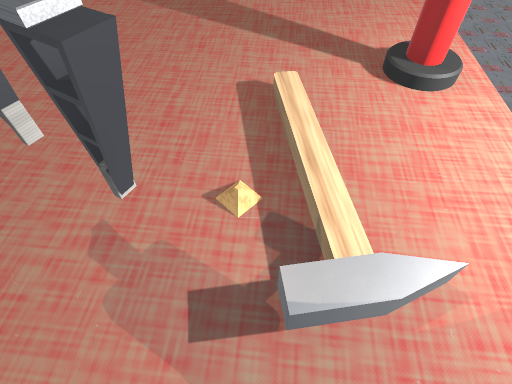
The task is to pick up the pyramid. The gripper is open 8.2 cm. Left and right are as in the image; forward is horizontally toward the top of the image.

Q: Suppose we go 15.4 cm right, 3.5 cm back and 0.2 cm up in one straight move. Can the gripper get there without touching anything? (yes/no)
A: yes
